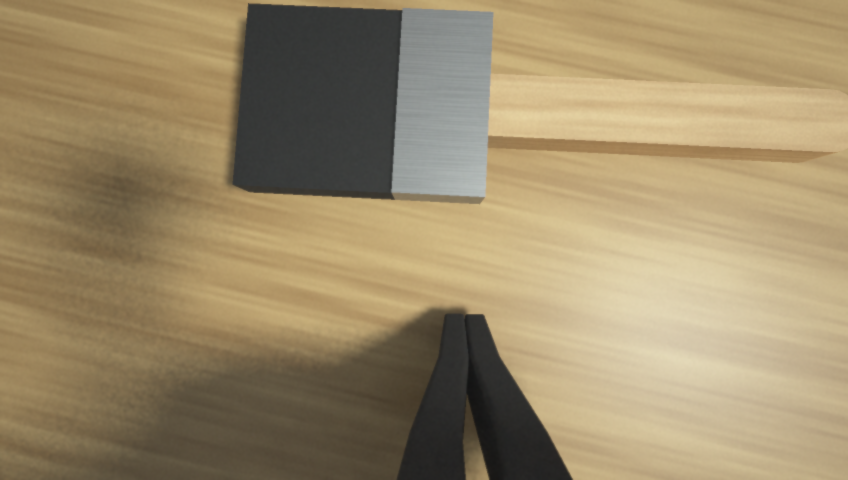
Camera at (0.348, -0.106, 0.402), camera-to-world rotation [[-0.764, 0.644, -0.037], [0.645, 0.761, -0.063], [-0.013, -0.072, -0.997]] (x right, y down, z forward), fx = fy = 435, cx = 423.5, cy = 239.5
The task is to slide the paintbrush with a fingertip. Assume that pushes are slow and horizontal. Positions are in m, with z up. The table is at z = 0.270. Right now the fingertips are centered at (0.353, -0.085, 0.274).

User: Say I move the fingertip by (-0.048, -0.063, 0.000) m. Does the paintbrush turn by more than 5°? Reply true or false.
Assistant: true

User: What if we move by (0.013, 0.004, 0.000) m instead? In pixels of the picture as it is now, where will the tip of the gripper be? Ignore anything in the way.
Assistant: (438, 376)
